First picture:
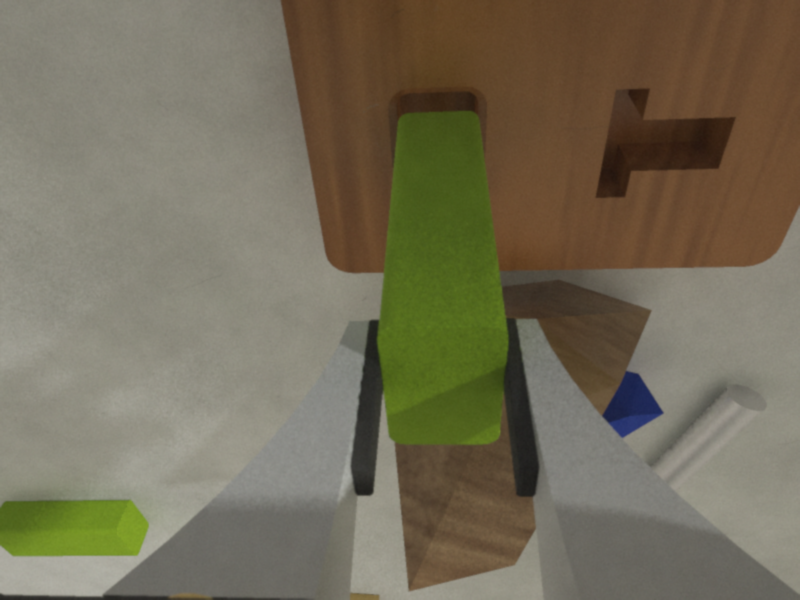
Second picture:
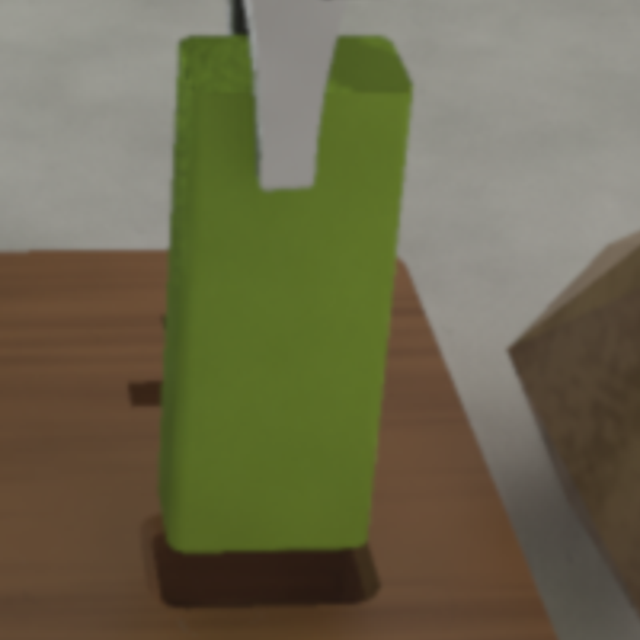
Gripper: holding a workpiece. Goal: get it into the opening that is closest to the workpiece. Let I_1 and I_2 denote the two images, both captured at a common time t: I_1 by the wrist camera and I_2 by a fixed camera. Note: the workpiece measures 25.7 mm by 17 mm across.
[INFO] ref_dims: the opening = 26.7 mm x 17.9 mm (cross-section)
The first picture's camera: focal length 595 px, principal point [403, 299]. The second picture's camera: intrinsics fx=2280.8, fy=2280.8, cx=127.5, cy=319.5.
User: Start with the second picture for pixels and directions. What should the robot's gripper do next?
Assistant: It's lined up and straight, so slide it straight in.
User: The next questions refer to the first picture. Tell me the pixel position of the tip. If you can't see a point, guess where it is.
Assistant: [439, 167]
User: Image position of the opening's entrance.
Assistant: [438, 152]
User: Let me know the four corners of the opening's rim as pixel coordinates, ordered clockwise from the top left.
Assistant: [395, 97], [479, 94], [475, 201], [402, 202]
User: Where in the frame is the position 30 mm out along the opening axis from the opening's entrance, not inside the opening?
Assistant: [438, 228]
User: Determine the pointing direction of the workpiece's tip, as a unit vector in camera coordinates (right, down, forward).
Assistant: [0.04, -0.67, 0.74]
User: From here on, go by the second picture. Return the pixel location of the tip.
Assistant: [260, 512]
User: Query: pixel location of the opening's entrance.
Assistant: [257, 557]
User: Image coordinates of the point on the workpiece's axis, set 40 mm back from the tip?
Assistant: [281, 238]
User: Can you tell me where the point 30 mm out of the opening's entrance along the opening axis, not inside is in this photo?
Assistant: [273, 360]
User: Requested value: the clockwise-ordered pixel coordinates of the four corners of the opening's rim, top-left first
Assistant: [150, 520], [346, 515], [370, 595], [163, 600]
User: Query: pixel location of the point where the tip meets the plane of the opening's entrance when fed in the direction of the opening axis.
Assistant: [257, 556]
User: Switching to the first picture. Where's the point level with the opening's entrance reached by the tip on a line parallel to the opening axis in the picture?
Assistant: [439, 152]
